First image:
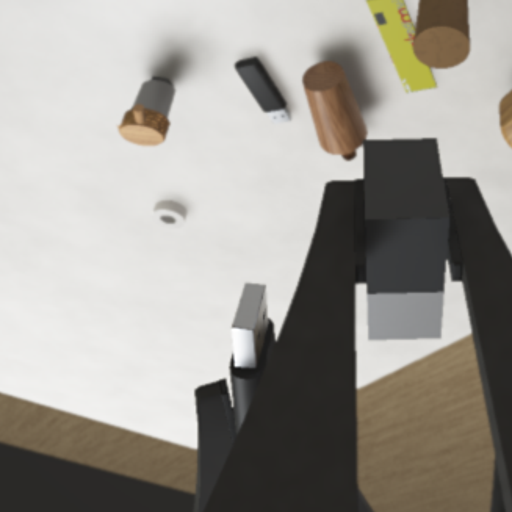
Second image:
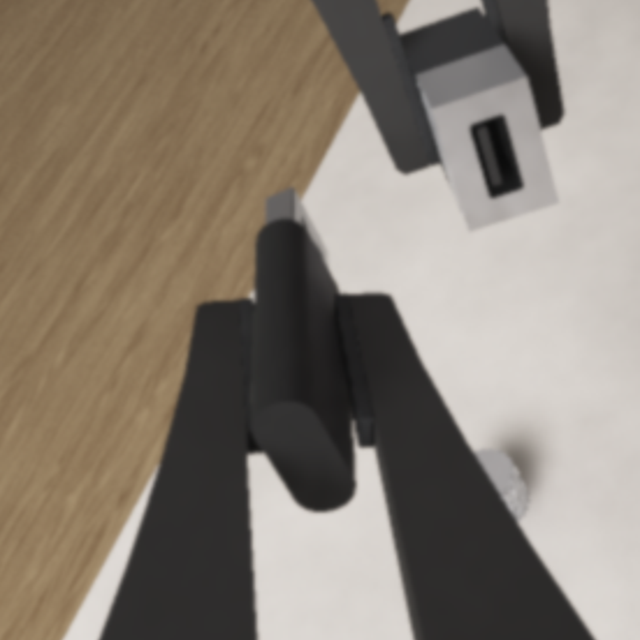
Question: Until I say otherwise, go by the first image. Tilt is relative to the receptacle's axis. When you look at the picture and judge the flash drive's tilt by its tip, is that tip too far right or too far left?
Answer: The tip is too far right.

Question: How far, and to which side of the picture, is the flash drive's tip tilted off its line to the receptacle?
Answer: 3° to the right

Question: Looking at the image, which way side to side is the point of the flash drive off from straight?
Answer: Right

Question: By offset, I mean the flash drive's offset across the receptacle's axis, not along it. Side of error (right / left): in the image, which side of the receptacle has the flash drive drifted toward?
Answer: Left
